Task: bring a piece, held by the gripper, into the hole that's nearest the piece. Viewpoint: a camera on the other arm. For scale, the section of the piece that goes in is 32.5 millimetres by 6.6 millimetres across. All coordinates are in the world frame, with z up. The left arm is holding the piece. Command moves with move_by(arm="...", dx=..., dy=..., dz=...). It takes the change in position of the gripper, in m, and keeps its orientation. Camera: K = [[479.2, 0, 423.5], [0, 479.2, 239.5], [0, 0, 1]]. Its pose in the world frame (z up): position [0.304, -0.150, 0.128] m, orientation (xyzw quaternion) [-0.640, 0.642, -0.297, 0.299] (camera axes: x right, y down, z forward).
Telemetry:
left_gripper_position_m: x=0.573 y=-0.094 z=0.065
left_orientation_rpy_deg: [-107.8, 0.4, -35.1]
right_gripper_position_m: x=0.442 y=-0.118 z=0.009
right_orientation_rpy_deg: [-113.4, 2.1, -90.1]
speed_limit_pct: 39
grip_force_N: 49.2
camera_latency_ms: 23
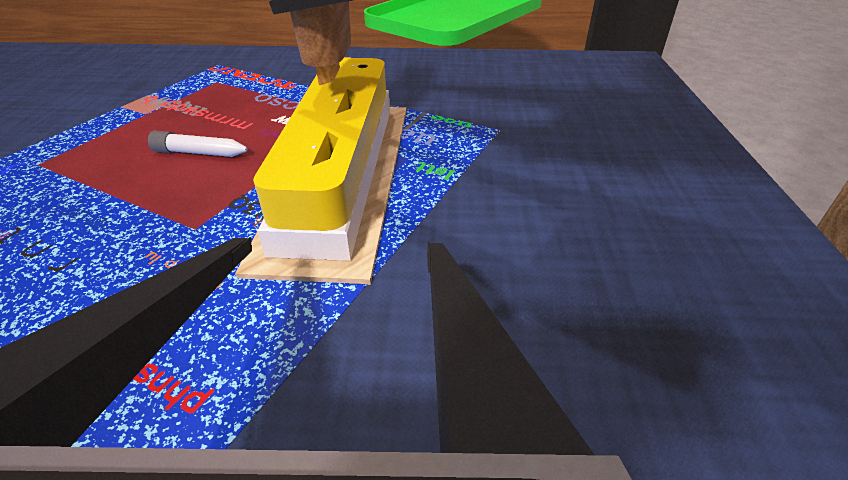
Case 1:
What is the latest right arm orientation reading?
[-113.4, 2.1, -90.1]

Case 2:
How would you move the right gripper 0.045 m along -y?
move_by(arm="right", dx=0.000, dy=-0.045, dz=0.000)
